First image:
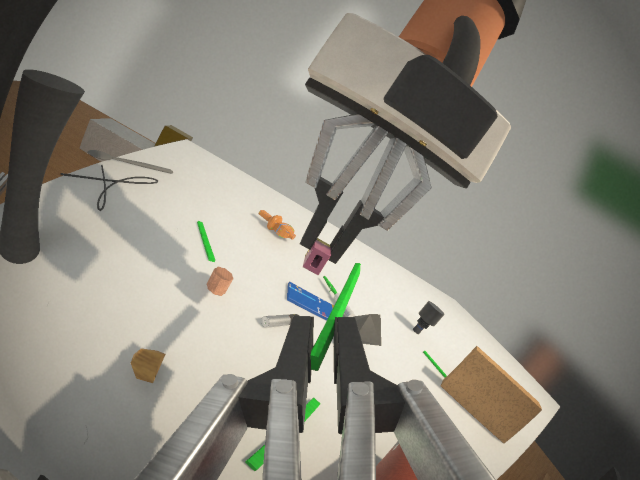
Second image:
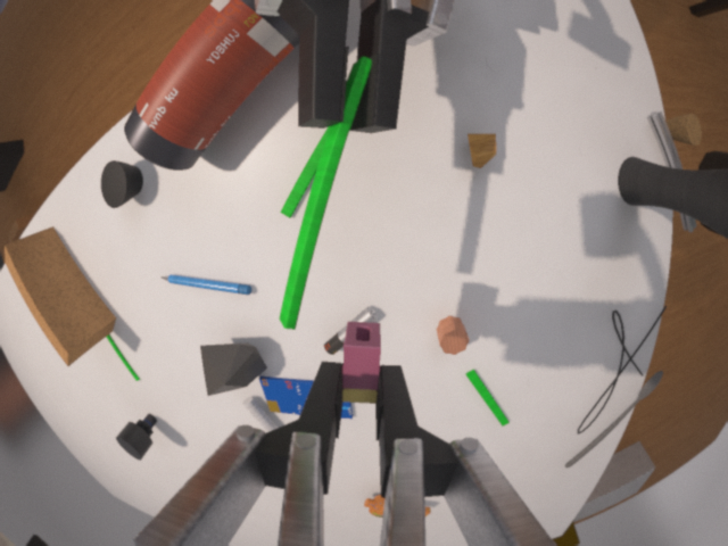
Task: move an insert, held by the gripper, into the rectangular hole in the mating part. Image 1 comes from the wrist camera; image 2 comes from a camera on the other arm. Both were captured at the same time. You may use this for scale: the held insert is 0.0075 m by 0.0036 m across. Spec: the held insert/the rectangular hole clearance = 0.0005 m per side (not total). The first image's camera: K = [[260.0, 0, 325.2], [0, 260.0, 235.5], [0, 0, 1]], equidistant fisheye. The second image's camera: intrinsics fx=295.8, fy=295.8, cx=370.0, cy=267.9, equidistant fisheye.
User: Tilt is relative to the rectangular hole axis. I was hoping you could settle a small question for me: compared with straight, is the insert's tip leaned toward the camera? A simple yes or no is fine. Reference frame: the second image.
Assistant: Yes
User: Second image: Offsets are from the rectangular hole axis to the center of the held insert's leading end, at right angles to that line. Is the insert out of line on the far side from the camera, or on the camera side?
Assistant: On the camera side, 7.9 mm.
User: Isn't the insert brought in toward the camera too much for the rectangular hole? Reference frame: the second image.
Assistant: Yes
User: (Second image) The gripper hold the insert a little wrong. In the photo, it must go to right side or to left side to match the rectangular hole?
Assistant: Right side
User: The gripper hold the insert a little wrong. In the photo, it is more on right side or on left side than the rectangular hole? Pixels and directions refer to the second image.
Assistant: Left side
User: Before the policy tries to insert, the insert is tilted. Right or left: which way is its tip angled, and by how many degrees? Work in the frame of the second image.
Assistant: Left, 14 degrees
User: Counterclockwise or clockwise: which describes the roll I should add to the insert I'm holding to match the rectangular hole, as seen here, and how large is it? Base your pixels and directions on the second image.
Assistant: Clockwise, 29°.
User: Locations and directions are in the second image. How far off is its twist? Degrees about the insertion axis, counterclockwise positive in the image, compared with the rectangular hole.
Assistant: +29
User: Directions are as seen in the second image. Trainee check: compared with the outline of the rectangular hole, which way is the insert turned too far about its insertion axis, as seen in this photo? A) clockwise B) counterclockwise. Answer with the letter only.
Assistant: B
